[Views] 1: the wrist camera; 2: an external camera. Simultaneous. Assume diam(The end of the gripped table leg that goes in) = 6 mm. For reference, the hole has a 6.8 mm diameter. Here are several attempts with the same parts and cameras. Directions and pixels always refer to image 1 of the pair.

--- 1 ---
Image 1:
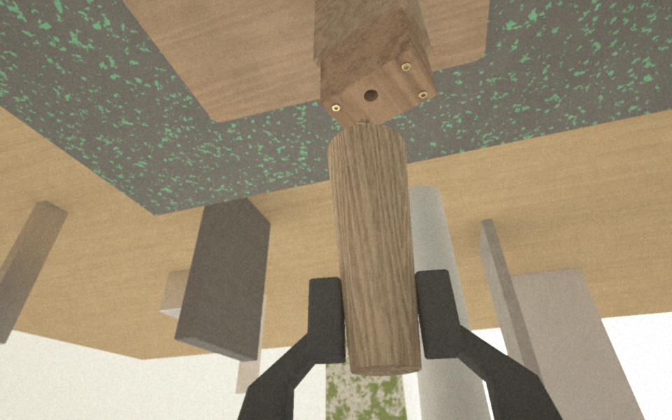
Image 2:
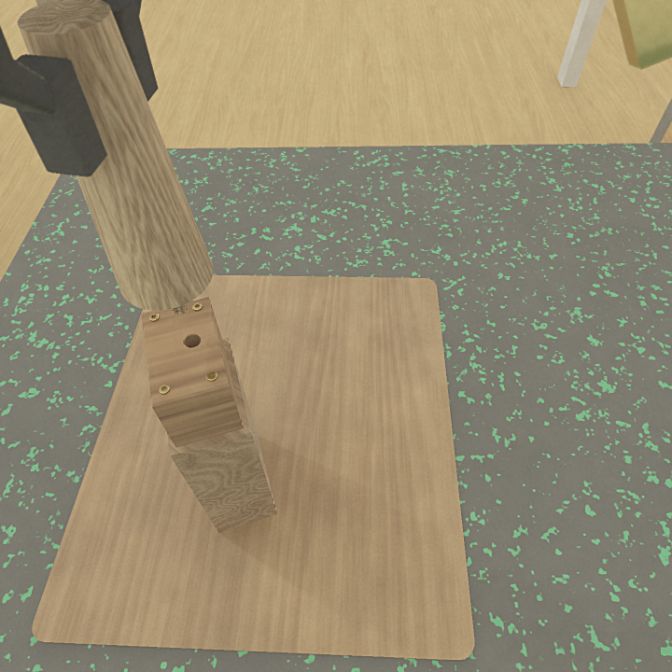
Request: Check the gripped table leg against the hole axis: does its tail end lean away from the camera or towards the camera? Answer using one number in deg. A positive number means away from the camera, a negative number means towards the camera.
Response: 0
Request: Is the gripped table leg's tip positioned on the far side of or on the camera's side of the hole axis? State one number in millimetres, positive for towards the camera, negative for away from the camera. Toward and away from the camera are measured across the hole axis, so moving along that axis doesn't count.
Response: -3.2
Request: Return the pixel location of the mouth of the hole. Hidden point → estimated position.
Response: (371, 96)
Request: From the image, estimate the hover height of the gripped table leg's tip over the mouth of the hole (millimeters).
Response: 13.4 mm

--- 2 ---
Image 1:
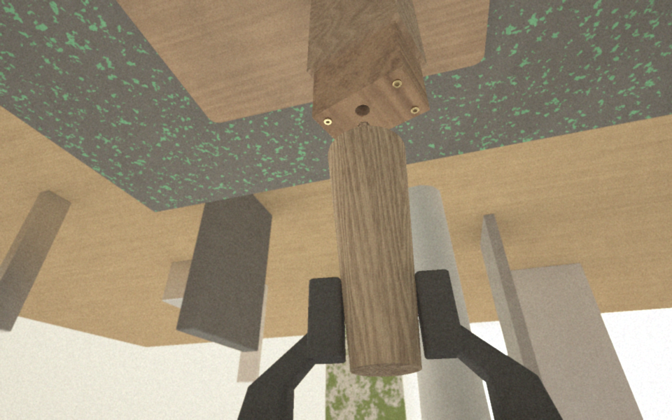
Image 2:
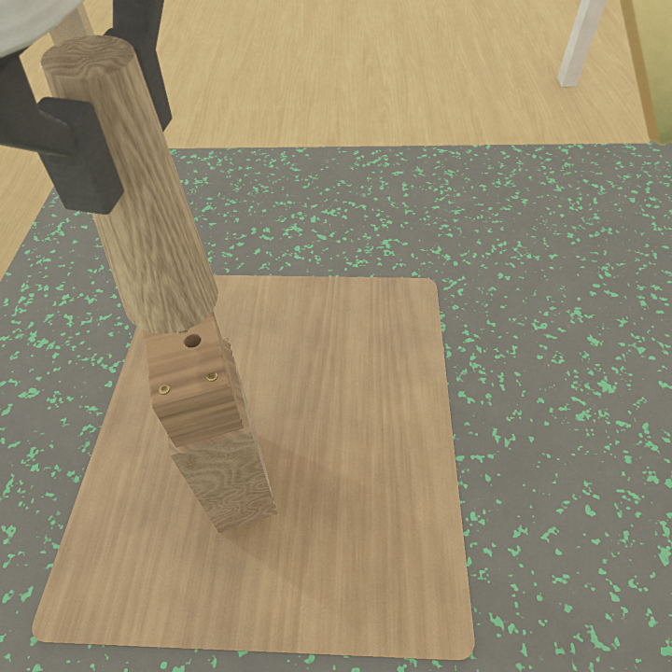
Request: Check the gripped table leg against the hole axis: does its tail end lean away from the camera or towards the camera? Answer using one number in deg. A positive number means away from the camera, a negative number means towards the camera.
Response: -3
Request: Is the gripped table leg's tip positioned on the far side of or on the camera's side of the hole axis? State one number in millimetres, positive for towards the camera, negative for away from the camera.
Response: -2.1
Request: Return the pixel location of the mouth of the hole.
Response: (362, 110)
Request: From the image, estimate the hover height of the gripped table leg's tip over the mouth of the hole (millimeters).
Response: 7.7 mm

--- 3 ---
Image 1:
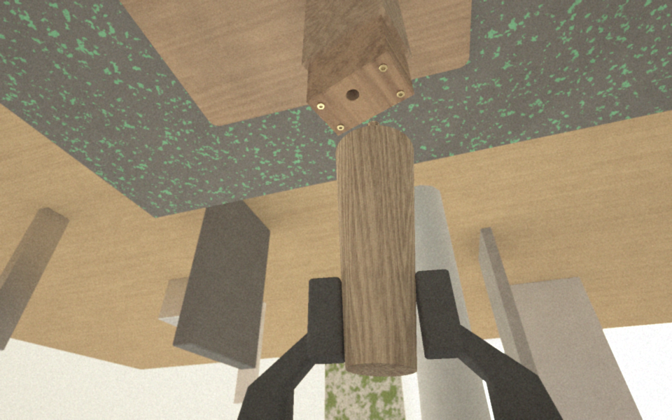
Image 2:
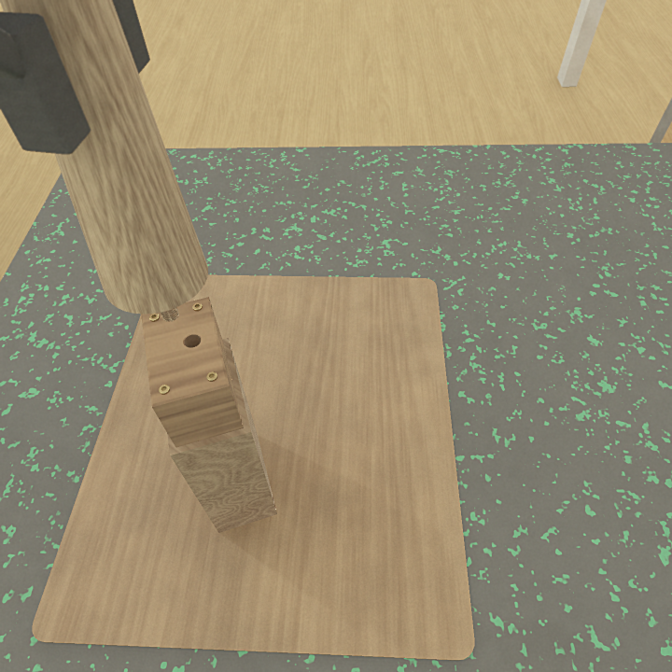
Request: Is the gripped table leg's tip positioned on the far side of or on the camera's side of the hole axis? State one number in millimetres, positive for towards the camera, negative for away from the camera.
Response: 1.6
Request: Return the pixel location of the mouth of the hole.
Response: (352, 95)
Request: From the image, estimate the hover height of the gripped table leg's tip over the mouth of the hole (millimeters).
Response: 25.9 mm

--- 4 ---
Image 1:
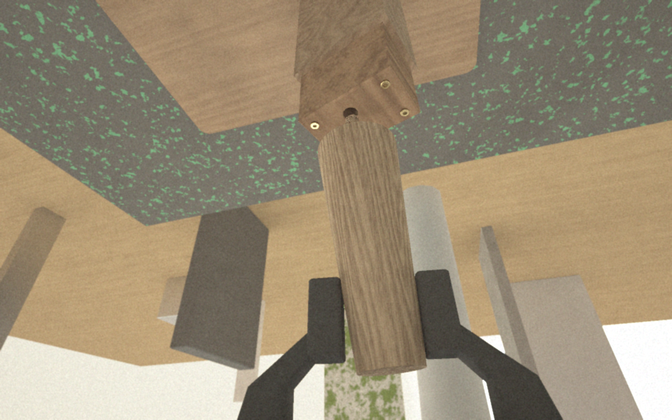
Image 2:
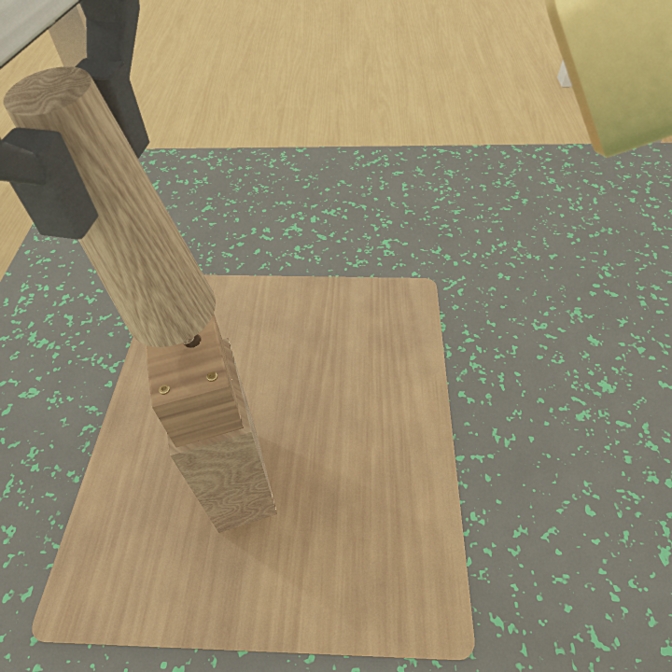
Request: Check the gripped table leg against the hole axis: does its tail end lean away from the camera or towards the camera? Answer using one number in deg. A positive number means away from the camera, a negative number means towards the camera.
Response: 3
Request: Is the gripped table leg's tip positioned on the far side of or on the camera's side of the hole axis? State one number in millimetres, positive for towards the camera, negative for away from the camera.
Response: -1.5
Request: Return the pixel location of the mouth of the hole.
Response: (350, 113)
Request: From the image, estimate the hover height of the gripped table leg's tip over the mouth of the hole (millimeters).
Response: 1.8 mm

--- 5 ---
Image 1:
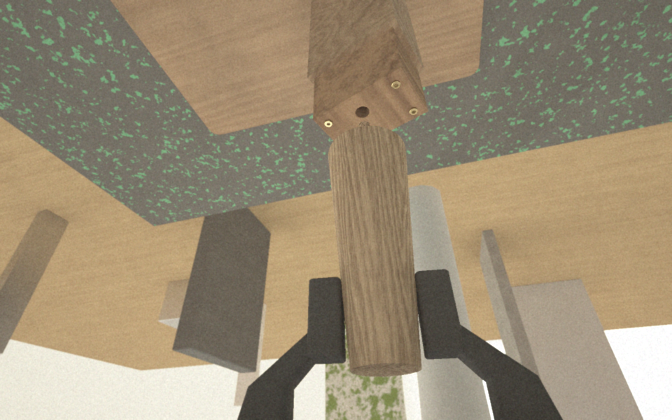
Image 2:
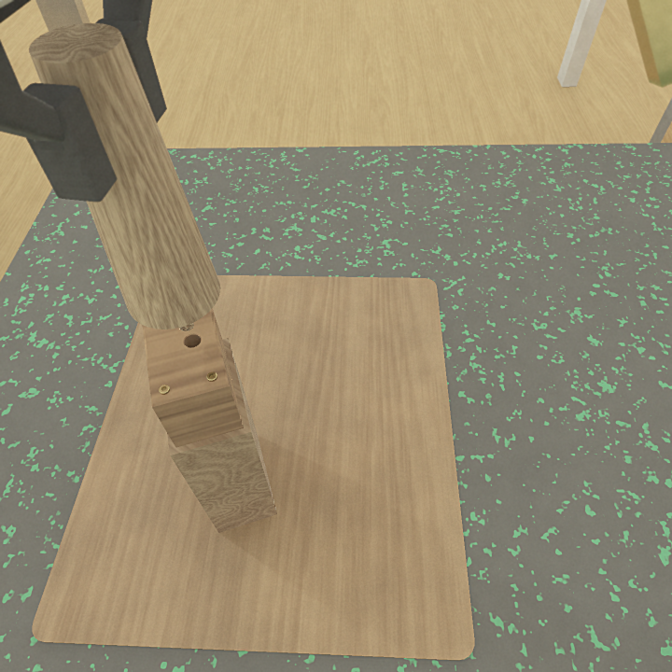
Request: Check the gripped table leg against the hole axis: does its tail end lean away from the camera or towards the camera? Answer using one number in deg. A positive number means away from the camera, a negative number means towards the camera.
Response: 0
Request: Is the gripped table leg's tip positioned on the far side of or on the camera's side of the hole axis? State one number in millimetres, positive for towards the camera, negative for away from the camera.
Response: 0.3
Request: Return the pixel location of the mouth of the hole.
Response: (362, 112)
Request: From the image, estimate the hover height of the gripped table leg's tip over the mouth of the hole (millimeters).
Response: 9.7 mm

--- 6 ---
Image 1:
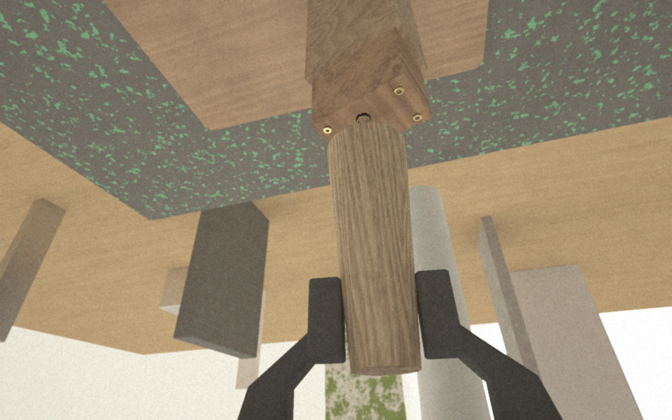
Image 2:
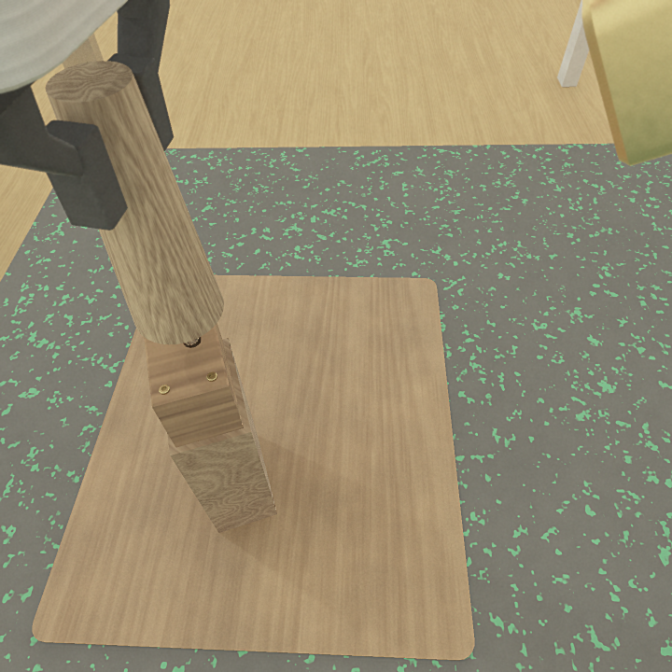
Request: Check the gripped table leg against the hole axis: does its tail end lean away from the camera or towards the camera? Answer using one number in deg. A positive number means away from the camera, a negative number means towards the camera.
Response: 0
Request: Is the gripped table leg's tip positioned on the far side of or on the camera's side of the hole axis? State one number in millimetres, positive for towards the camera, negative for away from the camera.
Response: -0.3
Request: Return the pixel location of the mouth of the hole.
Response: (363, 118)
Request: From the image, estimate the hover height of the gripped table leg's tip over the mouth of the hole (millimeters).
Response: 0.6 mm
